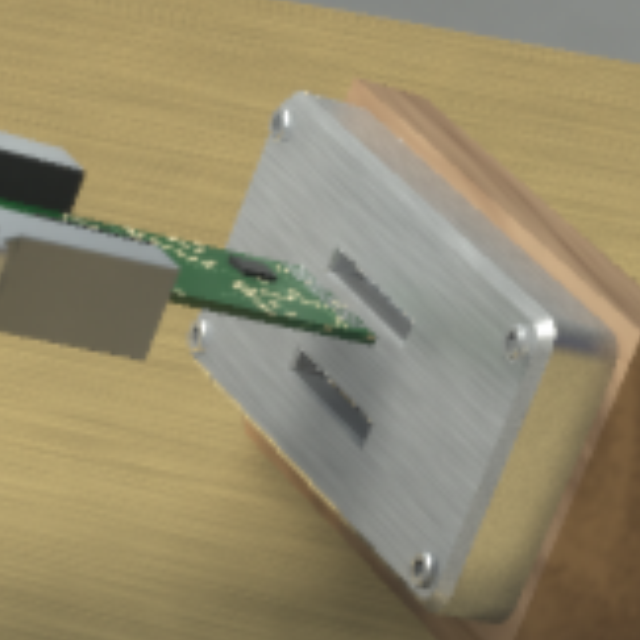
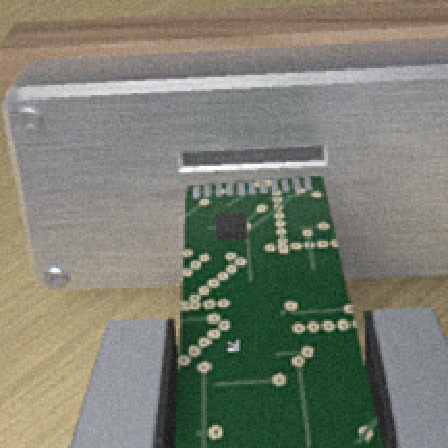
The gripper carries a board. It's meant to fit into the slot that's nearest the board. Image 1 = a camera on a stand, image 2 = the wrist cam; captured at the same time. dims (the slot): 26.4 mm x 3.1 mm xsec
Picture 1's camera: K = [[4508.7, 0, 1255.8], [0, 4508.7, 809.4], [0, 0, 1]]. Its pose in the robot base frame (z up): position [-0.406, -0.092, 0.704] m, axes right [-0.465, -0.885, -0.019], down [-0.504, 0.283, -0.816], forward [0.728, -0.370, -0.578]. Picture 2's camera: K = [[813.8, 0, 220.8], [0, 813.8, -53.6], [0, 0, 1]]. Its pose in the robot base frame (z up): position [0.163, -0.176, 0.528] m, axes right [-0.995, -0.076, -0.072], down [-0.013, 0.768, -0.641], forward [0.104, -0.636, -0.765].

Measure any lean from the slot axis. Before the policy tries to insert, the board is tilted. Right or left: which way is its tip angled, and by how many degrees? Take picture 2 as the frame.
Left, 2 degrees

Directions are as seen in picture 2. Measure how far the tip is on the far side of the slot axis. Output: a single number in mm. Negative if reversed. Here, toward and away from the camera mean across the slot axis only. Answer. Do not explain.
2.5

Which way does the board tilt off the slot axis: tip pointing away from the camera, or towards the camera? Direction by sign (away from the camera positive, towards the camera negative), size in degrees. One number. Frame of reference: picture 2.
-1
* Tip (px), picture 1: (338, 306)
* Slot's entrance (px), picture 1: (369, 296)
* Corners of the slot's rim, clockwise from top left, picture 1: (336, 251), (410, 322), (402, 342), (328, 270)
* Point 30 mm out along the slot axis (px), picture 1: (187, 251)
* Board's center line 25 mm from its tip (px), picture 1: (188, 273)
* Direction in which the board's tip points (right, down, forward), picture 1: [0.71, 0.11, 0.69]
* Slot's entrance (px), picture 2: (252, 158)
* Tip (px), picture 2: (254, 183)
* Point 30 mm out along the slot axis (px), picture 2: (255, 272)
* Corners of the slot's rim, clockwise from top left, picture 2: (181, 154), (323, 148), (324, 162), (182, 169)
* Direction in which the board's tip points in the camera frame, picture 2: [-0.02, -0.34, 0.94]
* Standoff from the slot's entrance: 4.2 mm
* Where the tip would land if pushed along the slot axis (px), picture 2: (253, 170)
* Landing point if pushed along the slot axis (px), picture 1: (363, 312)
